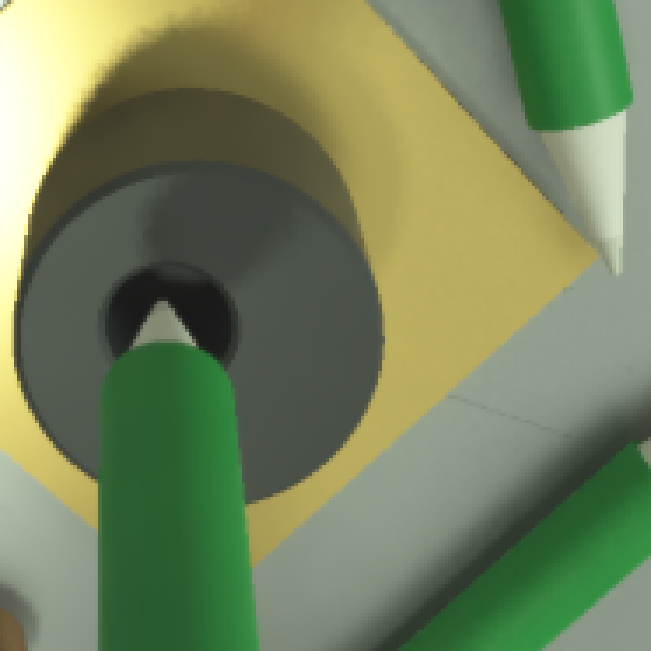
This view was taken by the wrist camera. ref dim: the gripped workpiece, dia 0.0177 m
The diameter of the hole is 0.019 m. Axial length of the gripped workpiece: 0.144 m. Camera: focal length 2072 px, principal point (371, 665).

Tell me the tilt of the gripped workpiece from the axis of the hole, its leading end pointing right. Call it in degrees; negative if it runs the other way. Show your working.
Leading end at (162, 306)
50 mm back along its center line: (170, 481)
If it were straight, that would be at (164, 448)
The difference has a component of 5.6 px right
At about 8.12 px/mm, that's 5.6 / 8.12 = 0.7 mm
Its tail end leans asin(0.7 / 50) = 1° that way, so its leading end points left
Answer: -1
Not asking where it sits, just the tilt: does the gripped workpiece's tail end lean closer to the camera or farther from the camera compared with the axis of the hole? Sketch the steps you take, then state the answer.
Leading end at (162, 306)
50 mm back along its center line: (170, 481)
If it were straight, that would be at (164, 448)
The difference has a component of 33.7 px farther from the camera
At about 7.39 px/mm, that's 33.7 / 7.39 = 4.6 mm
Its tail end leans asin(4.6 / 50) = 5° that way, so its leading end points closer to the camera
Answer: Farther
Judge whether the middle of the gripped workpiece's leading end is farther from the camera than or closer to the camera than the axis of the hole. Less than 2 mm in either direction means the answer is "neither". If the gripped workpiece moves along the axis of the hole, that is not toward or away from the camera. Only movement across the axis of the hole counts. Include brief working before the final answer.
Leading end at (162, 306), hole at (168, 330)
Gap along the axis ≈ 8.3 mm
Pushed straight in, it lands at (161, 286)
Its miss has a component of 43.2 px closer to the camera
Scale that way ≈ 6.42 px/mm
Offset = 43.2 / 6.42 = 6.7 mm
Answer: Closer
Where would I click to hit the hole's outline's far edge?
(169, 389)
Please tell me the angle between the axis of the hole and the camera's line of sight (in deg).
21
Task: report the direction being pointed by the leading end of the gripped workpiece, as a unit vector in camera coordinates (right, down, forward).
[-0.10, -0.58, 0.81]
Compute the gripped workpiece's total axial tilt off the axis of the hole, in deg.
5
